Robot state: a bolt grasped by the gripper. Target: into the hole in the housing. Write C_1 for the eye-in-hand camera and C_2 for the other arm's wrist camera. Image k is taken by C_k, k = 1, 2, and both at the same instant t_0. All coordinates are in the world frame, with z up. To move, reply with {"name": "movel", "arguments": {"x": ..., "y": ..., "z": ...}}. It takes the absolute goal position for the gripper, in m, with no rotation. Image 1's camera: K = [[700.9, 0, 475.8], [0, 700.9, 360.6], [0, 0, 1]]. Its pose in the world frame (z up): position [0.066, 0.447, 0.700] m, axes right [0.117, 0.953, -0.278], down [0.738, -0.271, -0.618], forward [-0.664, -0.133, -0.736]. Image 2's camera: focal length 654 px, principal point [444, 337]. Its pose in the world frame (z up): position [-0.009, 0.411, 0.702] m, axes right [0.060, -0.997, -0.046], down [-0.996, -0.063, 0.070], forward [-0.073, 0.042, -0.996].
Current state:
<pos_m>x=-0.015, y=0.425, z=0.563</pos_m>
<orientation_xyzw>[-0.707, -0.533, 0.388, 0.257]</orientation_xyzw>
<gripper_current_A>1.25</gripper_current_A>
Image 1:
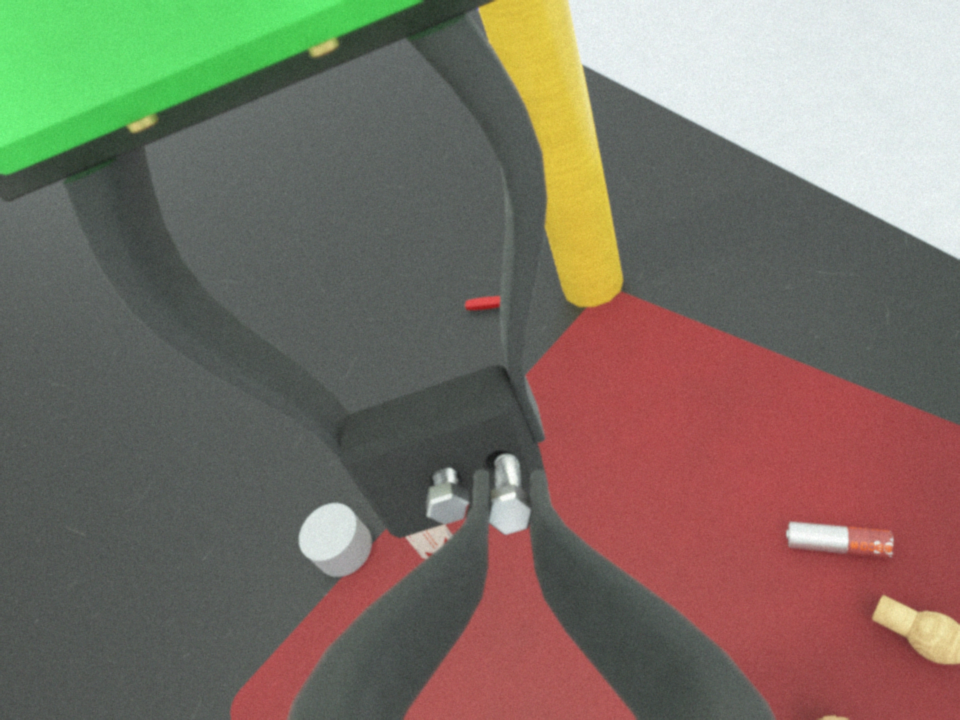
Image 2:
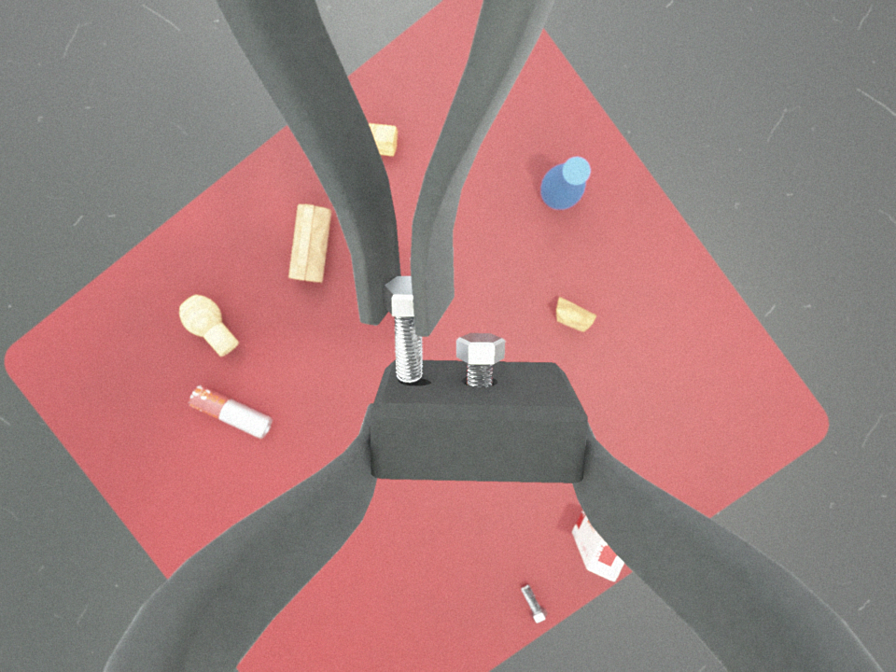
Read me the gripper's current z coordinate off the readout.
0.563

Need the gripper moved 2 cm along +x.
{"name": "movel", "arguments": {"x": 0.005, "y": 0.425, "z": 0.563}}

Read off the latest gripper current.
1.25 A
